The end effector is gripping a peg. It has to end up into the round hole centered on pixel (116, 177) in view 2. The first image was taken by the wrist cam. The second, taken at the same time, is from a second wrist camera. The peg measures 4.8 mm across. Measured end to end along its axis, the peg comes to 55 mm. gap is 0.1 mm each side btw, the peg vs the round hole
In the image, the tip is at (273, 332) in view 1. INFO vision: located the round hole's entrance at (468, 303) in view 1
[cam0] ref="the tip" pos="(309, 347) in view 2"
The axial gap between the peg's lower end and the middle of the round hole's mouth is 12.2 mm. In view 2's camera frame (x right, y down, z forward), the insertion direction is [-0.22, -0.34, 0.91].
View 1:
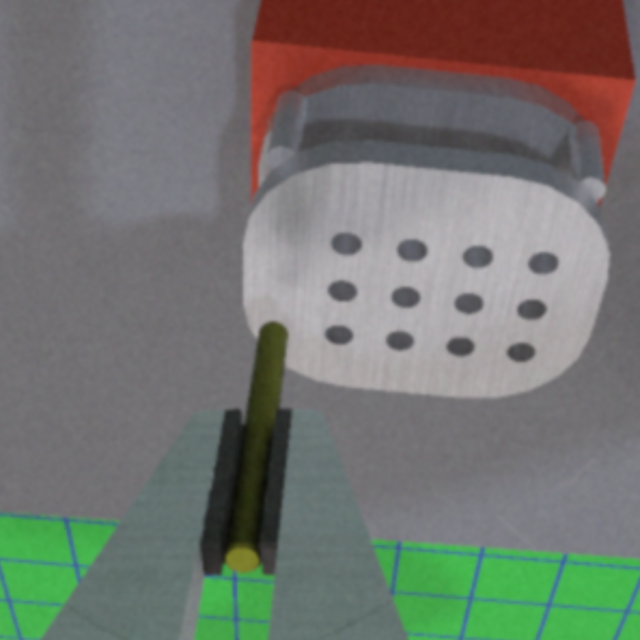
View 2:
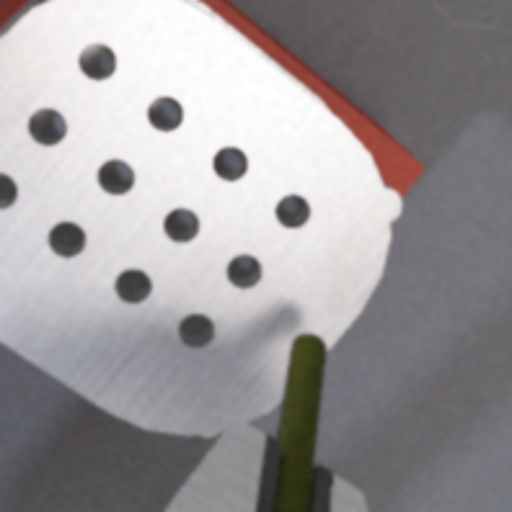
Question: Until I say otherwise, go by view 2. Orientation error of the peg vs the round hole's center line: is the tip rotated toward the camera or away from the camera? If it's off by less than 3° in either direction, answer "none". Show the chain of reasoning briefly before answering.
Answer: Tip at (309, 347)
30 mm back along its center line: (291, 475)
If it were straight, that would be at (345, 429)
The difference has a component of 32.3 px away from the camera
At about 7.88 px/mm, that's 32.3 / 7.88 = 4.1 mm
Its back end leans asin(4.1 / 30) = 8° that way, so its tip points toward the camera
Answer: toward
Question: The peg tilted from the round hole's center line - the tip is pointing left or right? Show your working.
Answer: Tip at (309, 347)
30 mm back along its center line: (291, 475)
If it were straight, that would be at (345, 429)
The difference has a component of 63.8 px left
At about 8.71 px/mm, that's 63.8 / 8.71 = 7.3 mm
Its back end leans asin(7.3 / 30) = 14° that way, so its tip points right
Answer: right
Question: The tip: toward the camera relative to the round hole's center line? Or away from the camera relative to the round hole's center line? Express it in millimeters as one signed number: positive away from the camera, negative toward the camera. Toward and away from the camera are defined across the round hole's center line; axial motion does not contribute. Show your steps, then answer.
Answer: View 2: tip at (309, 347), round hole at (116, 177)
View 1: tip at (273, 332), round hole at (468, 303)
Let g be the gap along the axis, d the offset away from view 2's camera, and s the offset to the right in view 2
s ≈ 18.1 mm
In view 2 it looks 23.6 mm out along the axis: 0.21 g + 0.95 d - 0.22 s = 23.6
In view 1 it looks 4.8 mm out along the axis: 0.7 g - 0.5 d + 0.51 s = 4.8
Solving: g = 12.4 mm, d = 26.3 mm
Answer: 26.3
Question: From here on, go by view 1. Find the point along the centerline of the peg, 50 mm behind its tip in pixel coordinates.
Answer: (245, 533)
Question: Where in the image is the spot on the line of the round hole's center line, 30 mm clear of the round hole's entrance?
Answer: (468, 441)
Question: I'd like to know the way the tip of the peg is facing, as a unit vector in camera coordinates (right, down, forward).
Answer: [-0.01, -0.52, 0.85]
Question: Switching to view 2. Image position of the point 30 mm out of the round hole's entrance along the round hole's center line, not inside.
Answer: (120, 232)
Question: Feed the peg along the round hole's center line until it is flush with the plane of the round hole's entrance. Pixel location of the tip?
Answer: (297, 319)
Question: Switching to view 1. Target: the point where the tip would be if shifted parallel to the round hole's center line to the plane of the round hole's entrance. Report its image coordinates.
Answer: (282, 280)
